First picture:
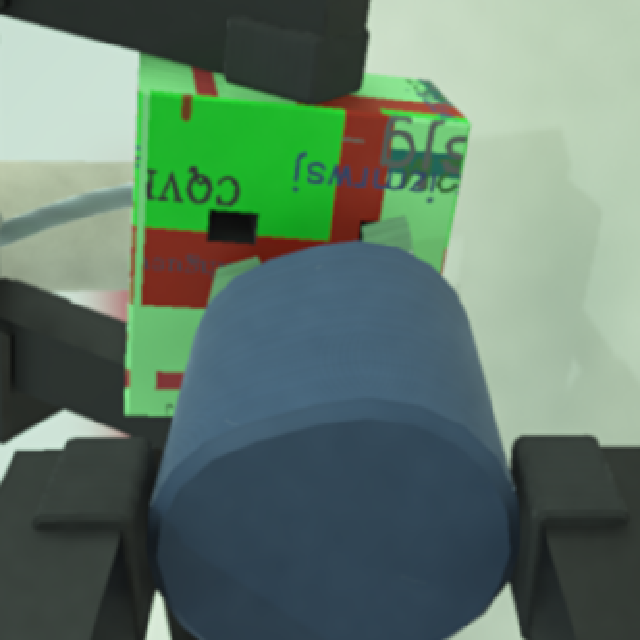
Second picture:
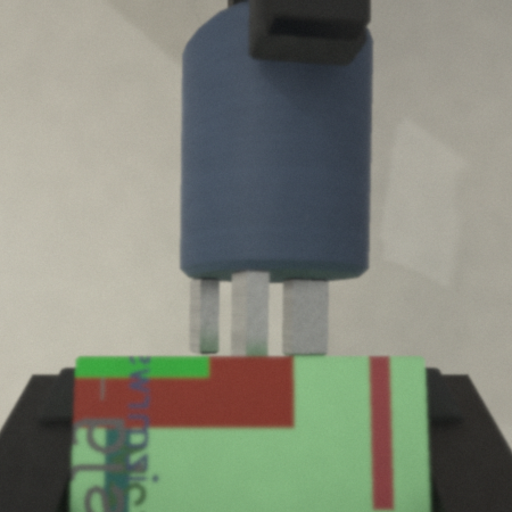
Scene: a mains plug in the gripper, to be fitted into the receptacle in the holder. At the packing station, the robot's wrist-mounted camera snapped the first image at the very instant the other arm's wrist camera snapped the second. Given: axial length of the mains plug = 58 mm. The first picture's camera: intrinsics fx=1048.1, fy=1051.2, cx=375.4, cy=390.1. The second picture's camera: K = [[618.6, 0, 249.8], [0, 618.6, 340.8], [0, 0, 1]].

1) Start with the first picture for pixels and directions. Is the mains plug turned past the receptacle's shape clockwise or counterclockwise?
counterclockwise
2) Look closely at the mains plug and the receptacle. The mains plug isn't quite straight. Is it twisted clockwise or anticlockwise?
anticlockwise
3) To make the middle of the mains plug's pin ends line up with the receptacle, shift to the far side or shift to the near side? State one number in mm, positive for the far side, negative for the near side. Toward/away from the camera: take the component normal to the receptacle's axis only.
-3
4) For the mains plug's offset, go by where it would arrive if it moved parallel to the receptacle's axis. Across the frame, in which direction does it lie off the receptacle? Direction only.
right
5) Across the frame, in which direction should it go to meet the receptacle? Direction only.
left
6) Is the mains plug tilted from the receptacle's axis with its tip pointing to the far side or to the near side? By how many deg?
Far side, 3°
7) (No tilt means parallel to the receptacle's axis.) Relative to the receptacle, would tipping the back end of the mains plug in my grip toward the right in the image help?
Yes
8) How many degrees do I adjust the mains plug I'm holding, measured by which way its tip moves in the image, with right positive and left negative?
-8°
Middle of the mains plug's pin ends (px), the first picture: [333, 310]
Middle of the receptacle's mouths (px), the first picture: [301, 292]
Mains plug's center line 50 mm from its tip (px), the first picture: [334, 506]
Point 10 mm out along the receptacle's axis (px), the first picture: [310, 321]
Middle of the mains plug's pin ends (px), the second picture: [270, 355]
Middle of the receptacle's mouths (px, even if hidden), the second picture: [264, 369]
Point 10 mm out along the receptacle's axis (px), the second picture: [264, 315]
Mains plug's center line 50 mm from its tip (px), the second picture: [274, 91]
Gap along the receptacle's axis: 3 mm
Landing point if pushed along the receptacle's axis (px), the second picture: [270, 371]
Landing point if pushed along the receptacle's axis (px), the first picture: [330, 302]
